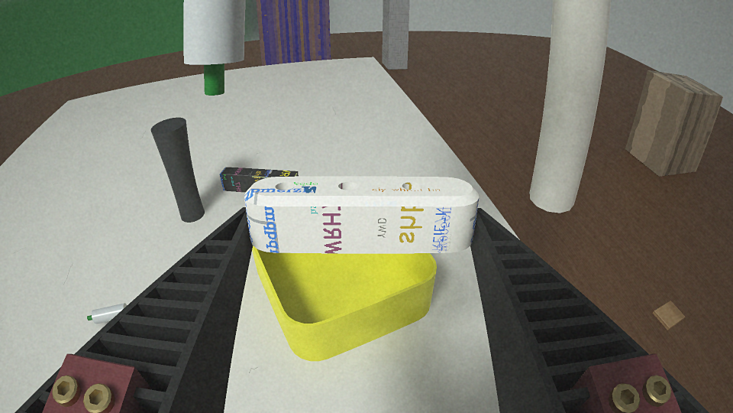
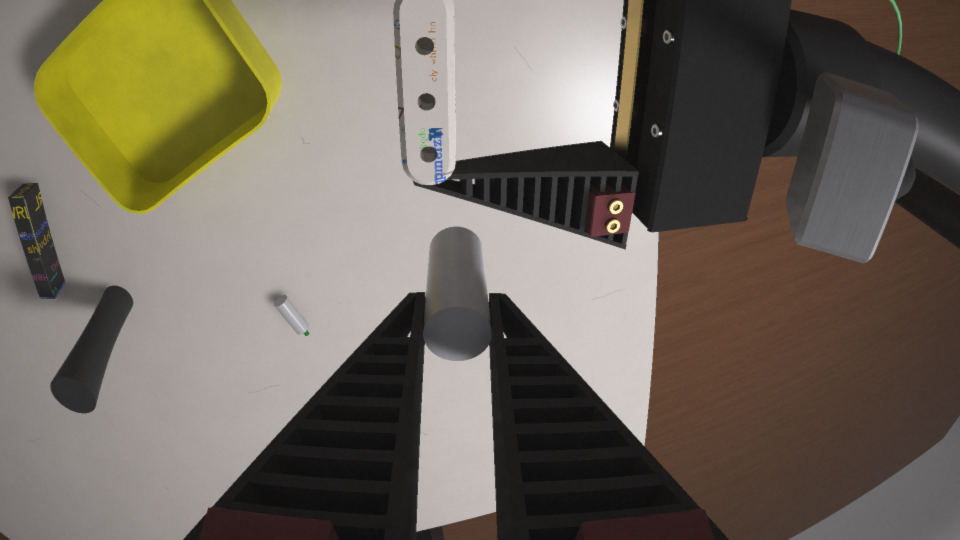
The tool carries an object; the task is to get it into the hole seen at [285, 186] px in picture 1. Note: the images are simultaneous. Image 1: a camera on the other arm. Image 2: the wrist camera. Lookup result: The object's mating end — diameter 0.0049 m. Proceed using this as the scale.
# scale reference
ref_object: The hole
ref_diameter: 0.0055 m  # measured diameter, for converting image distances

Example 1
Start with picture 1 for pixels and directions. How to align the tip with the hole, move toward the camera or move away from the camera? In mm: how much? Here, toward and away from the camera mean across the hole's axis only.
Away, 4 mm

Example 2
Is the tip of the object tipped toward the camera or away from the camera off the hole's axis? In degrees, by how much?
Away, 2°

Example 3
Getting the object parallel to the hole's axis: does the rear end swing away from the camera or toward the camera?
Away

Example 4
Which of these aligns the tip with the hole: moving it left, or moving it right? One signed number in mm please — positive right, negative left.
16

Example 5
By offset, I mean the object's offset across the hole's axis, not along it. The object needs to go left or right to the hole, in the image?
Right

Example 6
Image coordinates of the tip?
(214,93)

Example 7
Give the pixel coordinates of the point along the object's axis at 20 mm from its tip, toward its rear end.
(214,8)

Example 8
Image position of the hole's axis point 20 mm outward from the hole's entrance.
(280,113)

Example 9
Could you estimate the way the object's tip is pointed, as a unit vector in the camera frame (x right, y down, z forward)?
[-0.08, 0.89, 0.45]

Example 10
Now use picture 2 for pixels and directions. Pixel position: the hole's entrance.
(428,154)

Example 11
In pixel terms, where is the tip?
(455,237)

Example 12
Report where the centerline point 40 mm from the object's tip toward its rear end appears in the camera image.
(457,322)

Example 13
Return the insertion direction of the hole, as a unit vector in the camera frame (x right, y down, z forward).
[-0.03, -0.57, 0.82]

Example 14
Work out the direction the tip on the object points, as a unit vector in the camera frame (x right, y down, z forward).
[-0.05, -0.51, 0.86]

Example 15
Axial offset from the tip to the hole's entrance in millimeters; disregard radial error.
27 mm

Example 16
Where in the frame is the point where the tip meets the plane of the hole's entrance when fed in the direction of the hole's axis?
(456,193)

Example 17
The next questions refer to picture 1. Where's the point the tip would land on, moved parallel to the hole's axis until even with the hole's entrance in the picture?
(227,199)

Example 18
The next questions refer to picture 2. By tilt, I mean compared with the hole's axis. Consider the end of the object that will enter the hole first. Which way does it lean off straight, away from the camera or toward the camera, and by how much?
Away from the camera, 4°
